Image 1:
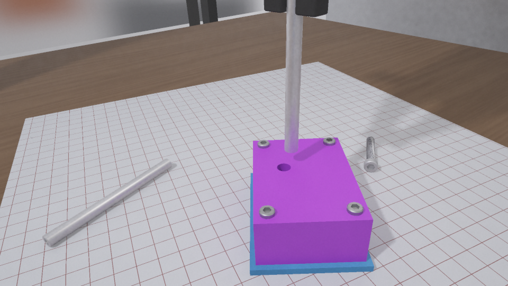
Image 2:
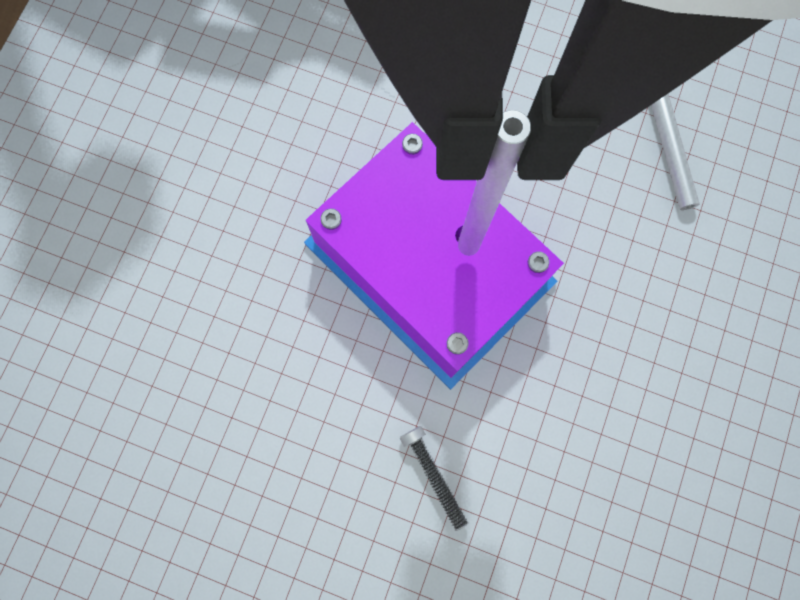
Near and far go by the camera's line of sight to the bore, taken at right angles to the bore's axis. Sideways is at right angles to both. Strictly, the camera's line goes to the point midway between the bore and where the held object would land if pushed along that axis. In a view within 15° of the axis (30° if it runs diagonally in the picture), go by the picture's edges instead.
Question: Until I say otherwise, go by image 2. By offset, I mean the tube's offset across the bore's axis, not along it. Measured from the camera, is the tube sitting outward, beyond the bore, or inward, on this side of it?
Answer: Inward
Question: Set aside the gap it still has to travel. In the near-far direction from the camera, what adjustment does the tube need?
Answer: Move it farther from the camera.
